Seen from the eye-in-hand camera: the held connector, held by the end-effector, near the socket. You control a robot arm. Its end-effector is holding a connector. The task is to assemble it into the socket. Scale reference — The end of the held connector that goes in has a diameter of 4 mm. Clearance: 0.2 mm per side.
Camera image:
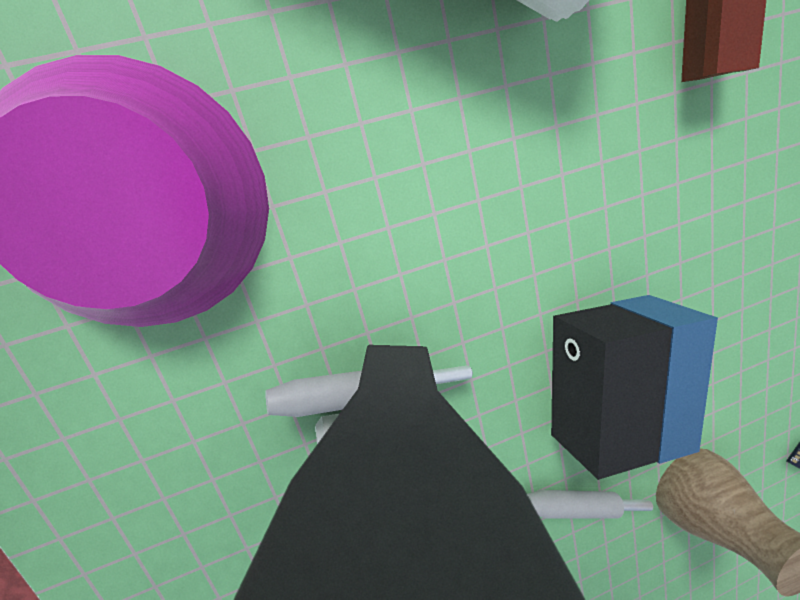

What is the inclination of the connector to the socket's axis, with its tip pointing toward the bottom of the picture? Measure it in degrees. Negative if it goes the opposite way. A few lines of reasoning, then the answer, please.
Tip at (470, 371)
50 mm back along its center line: (297, 397)
If it were straight, that would be at (297, 409)
The difference has a component of 11.4 px toward the top of the picture
At about 3.96 px/mm, that's 11.4 / 3.96 = 2.9 mm
Its rear end leans asin(2.9 / 50) = 3° that way, so its tip points toward the bottom of the picture
Final answer: 3
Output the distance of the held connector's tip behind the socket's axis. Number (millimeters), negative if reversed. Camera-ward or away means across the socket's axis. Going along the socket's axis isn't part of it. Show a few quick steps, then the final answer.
Tip at (470, 371), socket at (572, 349)
Gap along the axis ≈ 33.1 mm
Pushed straight in, it lands at (568, 350)
Its miss has a component of 3.7 px away from the viewer
Scale that way ≈ 1.88 px/mm
Offset = 3.7 / 1.88 = 2.0 mm
Final answer: 2.0
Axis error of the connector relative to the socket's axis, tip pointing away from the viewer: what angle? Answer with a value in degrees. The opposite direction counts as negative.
10
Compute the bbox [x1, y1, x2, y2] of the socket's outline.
[567, 342, 576, 356]
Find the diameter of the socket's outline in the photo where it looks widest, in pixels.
15 px
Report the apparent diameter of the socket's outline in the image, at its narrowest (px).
8 px
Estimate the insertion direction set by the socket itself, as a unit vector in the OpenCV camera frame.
[0.96, -0.16, 0.22]
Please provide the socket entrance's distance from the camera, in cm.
14.3 cm
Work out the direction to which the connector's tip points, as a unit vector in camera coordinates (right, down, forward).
[0.93, -0.06, 0.37]
